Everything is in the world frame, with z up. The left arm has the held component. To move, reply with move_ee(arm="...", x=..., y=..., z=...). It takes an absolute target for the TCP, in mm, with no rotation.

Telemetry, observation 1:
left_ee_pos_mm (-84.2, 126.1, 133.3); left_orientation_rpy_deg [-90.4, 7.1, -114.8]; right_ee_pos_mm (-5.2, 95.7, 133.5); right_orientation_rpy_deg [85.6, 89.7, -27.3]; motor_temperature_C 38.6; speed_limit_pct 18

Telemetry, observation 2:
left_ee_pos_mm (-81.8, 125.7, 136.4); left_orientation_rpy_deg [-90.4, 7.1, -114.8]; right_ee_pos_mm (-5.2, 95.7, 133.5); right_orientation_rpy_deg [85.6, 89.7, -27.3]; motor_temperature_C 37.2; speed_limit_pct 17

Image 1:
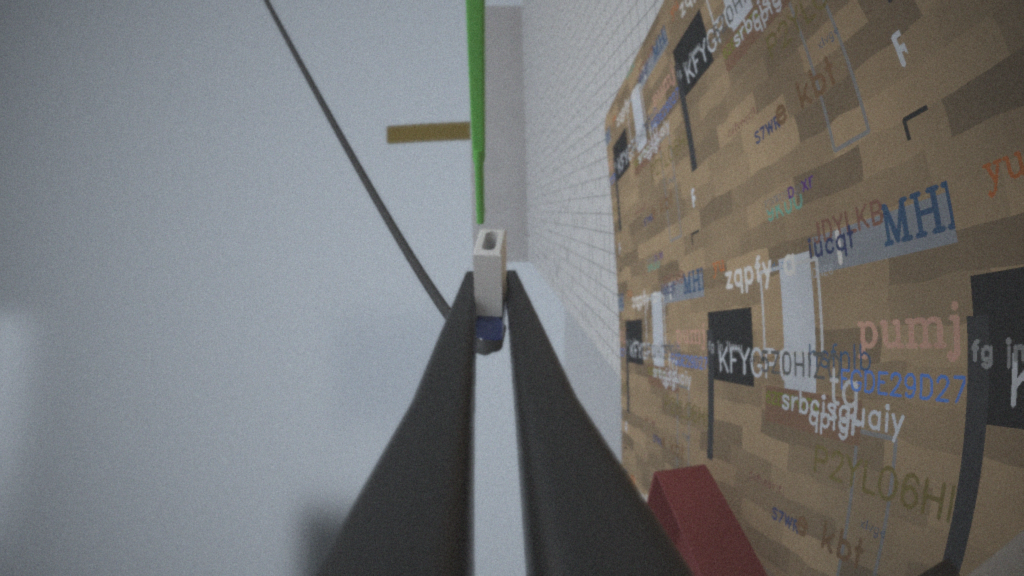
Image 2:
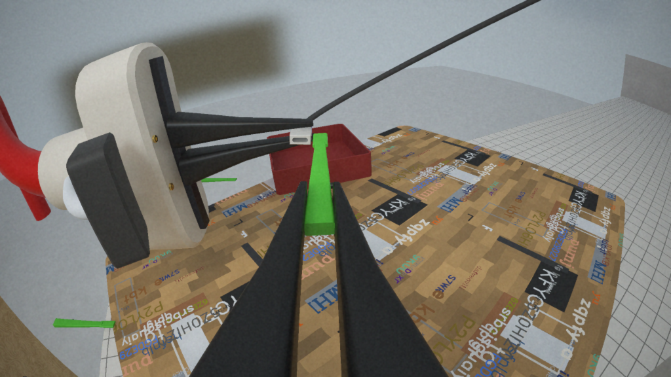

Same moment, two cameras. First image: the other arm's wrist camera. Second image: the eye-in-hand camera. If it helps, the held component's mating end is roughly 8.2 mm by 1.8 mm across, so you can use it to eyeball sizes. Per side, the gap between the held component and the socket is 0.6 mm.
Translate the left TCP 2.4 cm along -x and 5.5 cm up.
move_ee(arm="left", x=-105.8, y=125.7, z=191.4)
